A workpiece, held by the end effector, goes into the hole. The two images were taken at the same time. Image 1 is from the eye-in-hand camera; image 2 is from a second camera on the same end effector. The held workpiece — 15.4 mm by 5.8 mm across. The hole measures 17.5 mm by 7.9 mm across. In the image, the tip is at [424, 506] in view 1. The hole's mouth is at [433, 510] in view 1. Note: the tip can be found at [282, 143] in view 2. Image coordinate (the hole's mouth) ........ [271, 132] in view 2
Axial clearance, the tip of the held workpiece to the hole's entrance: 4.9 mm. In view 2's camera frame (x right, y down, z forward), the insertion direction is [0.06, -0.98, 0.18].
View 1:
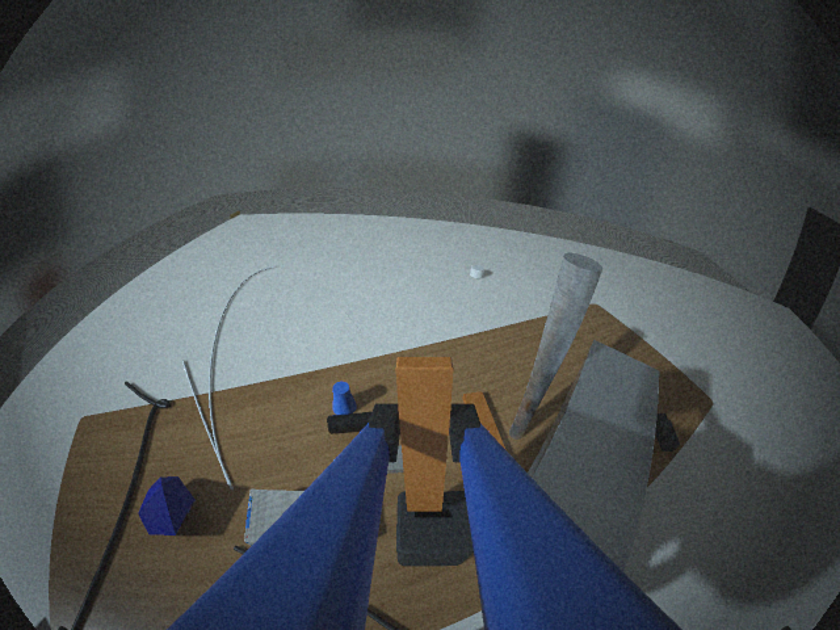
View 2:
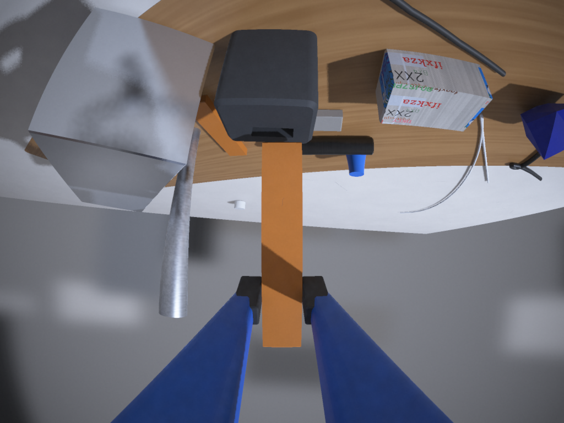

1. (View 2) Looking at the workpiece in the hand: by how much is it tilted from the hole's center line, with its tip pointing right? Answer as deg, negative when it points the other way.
-4
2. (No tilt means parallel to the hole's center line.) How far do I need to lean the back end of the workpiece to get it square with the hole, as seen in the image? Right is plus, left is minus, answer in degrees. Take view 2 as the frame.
-4°
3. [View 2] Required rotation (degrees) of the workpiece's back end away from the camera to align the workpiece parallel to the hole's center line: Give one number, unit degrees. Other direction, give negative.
-7
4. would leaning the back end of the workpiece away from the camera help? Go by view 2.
no
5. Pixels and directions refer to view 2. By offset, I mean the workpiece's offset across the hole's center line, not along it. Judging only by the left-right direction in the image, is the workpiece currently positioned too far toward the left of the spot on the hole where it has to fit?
No
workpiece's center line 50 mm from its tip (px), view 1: [424, 437]
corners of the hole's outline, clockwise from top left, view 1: [414, 502], [451, 502], [452, 517], [414, 517]
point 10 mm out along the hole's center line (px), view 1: [435, 502]
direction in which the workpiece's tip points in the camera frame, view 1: [0.00, 0.88, 0.48]
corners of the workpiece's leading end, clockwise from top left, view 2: [263, 142], [300, 142], [299, 145], [264, 145]
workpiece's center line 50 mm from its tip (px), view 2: [282, 271]
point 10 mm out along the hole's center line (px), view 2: [269, 154]
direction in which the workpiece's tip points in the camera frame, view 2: [0.00, -1.00, 0.06]
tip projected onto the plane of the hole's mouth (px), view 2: [282, 133]
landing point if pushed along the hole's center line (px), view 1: [423, 509]
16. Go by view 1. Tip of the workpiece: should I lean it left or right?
Left.
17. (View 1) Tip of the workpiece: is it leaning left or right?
Right.
